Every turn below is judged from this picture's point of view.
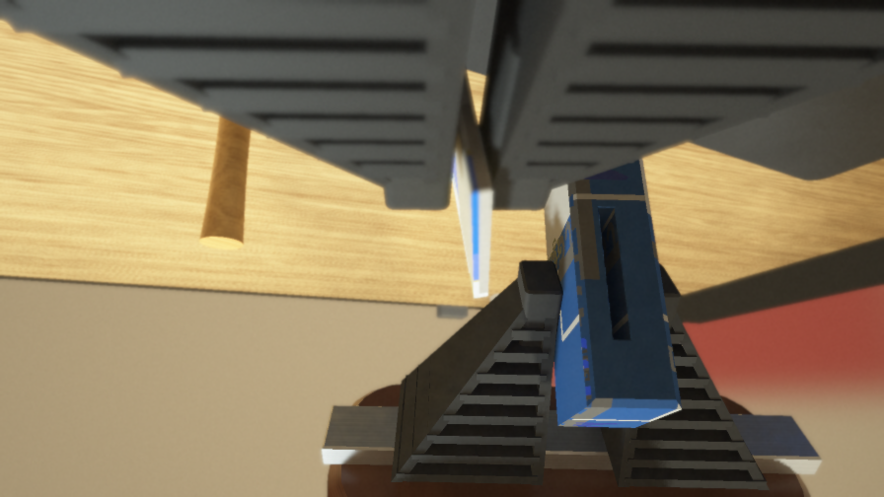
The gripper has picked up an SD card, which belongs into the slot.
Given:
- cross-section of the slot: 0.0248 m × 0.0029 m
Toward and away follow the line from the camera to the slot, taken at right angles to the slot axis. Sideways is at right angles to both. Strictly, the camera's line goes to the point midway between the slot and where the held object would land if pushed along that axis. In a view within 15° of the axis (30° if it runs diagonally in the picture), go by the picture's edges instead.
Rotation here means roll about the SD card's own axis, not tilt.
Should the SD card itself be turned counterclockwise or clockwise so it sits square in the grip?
clockwise

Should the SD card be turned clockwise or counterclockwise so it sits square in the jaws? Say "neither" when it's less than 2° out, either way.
clockwise
